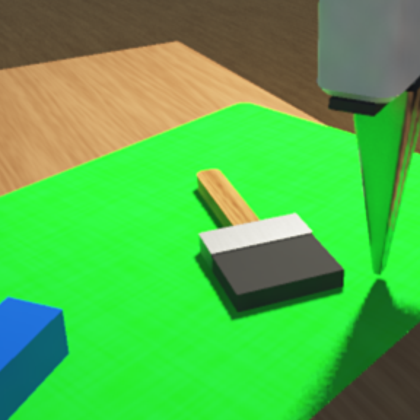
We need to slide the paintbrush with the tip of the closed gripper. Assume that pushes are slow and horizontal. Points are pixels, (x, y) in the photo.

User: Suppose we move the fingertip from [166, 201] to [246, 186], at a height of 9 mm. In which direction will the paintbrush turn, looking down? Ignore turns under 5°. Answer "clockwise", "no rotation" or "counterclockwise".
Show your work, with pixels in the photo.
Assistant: In the photo, it goes mostly right.
The center of mass is at [254, 239].
The push's line passes above the center of mass.
Pushing right, above the center of mass, turns it clockwise.
Answer: clockwise
